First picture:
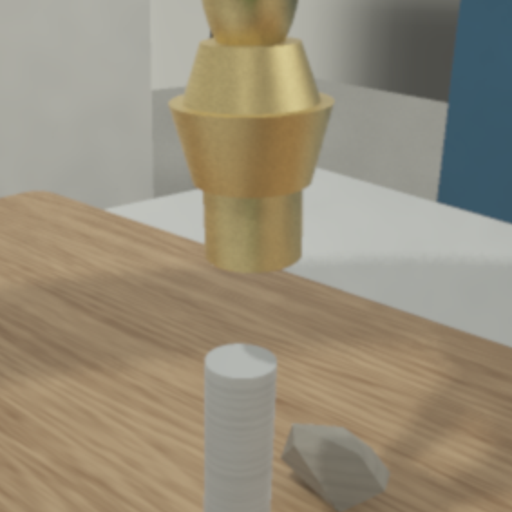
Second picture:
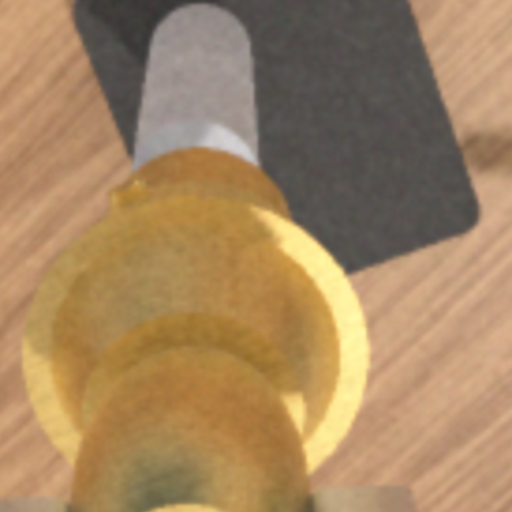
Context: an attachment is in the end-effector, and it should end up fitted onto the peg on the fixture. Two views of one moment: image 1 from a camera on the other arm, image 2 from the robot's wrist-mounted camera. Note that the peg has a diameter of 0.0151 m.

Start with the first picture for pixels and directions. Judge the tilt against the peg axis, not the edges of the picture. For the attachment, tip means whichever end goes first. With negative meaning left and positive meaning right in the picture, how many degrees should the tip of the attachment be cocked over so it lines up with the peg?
-2°
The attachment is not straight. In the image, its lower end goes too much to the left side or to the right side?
right
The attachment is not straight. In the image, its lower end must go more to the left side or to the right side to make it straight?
left
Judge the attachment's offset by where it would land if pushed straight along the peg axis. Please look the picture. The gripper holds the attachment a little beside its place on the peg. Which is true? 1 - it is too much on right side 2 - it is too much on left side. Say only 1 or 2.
1
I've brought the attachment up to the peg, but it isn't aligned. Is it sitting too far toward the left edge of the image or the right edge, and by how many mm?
The right edge, 2.0 mm
